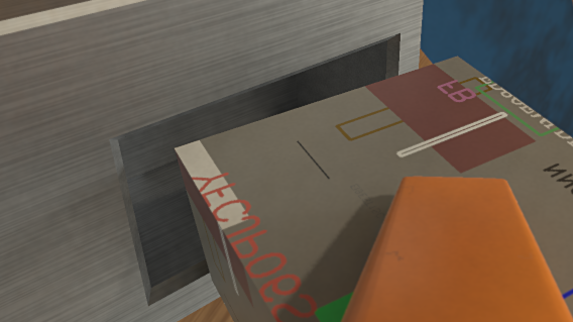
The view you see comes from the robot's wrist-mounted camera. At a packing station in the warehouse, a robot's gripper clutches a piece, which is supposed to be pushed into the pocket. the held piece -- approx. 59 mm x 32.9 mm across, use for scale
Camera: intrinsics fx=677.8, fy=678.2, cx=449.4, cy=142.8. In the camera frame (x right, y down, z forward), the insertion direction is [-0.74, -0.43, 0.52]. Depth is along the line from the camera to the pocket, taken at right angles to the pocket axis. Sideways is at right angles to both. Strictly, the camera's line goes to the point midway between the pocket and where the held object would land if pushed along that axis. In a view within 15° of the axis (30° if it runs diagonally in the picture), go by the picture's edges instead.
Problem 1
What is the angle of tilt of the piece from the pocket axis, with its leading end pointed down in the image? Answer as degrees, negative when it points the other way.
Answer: -10
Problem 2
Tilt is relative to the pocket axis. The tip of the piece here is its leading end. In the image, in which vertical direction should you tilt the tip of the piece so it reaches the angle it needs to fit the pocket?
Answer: Down
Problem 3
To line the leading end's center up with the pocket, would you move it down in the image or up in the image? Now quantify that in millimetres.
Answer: down, 6 mm
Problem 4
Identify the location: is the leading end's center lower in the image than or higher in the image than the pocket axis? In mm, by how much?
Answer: higher, 6 mm
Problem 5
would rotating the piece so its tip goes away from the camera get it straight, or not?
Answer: no
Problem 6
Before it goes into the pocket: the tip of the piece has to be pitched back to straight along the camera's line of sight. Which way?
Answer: Toward the lens
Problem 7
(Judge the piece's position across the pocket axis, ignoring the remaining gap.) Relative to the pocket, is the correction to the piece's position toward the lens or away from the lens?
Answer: Toward the lens
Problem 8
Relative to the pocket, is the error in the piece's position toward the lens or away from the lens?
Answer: Away from the lens
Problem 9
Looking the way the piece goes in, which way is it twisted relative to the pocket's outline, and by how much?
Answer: Counterclockwise, 5°
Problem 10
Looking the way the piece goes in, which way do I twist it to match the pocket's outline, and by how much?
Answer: Clockwise, 5°
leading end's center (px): x=337, y=164
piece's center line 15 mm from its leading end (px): x=373, y=204
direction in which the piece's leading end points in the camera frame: [-0.56, -0.49, 0.66]
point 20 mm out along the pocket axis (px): x=347, y=206
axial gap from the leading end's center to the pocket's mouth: 8 mm
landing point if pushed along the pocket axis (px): x=312, y=147
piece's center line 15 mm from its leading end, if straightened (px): x=387, y=199
